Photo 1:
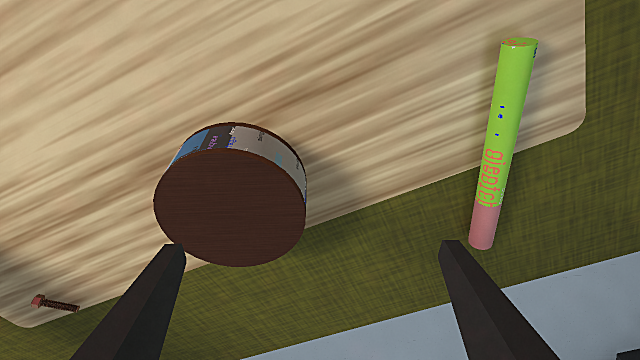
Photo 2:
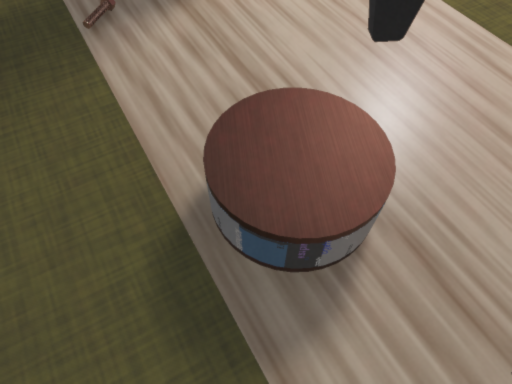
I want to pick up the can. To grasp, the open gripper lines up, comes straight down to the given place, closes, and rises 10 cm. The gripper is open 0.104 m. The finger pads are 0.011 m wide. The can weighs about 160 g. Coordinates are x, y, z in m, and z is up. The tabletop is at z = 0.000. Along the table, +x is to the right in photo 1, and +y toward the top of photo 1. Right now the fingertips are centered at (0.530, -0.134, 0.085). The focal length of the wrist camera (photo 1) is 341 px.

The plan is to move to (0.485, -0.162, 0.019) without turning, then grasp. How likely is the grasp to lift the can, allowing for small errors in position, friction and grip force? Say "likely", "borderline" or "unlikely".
likely
